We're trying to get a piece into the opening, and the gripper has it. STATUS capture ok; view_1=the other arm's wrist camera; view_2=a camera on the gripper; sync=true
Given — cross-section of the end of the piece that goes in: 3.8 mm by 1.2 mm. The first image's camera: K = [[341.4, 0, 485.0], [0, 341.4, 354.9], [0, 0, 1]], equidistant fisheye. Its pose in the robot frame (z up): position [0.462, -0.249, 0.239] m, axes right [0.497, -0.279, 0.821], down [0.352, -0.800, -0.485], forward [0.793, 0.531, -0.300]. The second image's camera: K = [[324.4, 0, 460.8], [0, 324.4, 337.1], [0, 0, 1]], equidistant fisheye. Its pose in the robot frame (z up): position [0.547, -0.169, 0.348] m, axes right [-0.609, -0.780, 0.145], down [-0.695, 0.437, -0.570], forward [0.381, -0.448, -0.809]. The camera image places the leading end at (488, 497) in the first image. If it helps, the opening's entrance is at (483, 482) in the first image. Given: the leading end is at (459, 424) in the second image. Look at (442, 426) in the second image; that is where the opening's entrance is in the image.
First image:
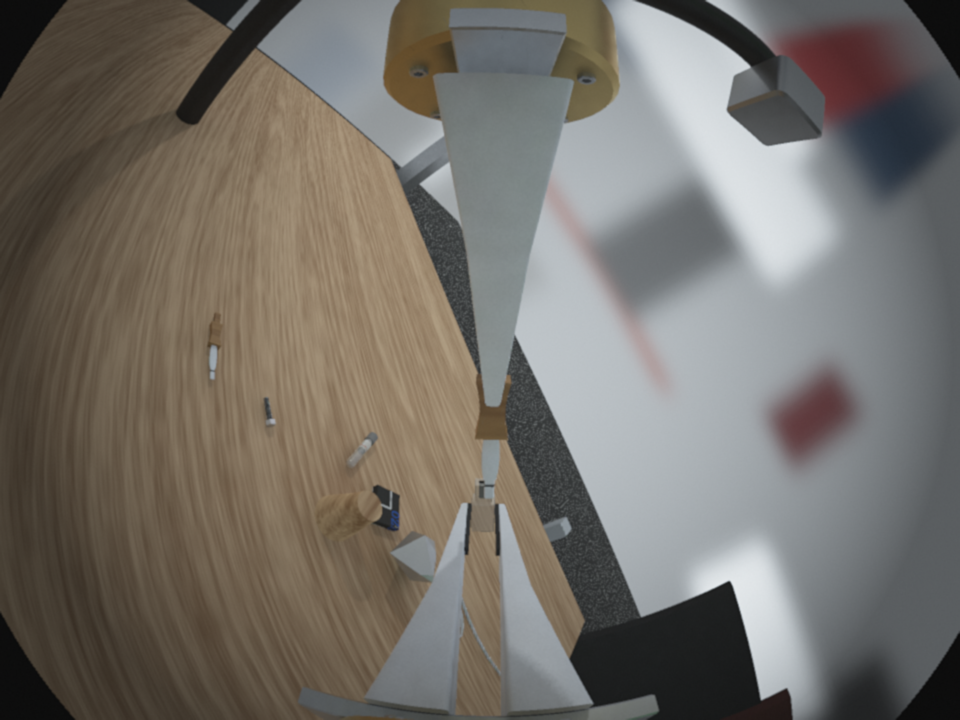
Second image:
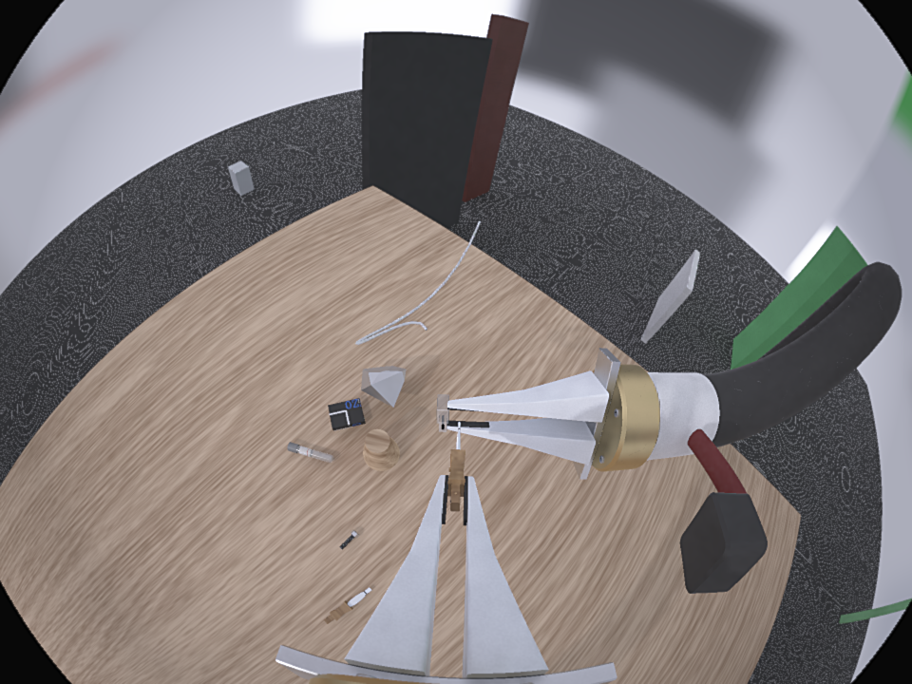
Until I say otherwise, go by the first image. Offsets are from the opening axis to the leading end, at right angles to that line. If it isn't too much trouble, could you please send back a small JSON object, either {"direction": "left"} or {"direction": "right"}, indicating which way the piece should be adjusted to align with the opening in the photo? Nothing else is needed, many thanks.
{"direction": "left"}
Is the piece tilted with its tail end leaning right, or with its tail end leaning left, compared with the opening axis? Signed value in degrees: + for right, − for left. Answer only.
0
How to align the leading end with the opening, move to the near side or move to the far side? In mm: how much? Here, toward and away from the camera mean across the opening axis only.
9.3 mm to the far side
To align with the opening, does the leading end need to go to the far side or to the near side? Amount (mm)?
9.3 mm to the far side
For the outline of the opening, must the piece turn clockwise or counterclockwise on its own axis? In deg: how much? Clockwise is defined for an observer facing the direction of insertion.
Can't tell exactly from this view: somewhere between 17° clockwise and 18° counterclockwise. I'd look again from closer, or from another side.
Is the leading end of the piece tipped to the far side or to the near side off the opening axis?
Near side
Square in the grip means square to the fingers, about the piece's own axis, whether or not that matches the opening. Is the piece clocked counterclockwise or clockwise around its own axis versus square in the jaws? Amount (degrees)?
Unclear from this view: somewhere between 23° clockwise and 12° counterclockwise. A closer look or another angle would help.
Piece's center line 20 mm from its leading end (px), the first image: (490, 456)
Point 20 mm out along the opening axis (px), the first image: (484, 444)
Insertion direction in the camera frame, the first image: [-0.02, 0.92, 0.38]
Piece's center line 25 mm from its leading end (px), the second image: (458, 452)
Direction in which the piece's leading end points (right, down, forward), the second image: [0.02, -0.33, 0.95]
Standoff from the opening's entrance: 0.4 mm
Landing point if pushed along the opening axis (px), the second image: (459, 424)
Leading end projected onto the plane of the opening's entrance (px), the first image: (488, 498)
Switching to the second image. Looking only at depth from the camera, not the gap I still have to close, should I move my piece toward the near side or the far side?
Toward the far side.
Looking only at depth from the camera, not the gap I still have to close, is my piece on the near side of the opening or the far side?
It's on the near side.
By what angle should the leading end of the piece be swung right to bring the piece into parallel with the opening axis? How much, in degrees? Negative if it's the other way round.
-4
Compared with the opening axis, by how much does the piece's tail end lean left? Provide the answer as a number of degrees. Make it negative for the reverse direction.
4
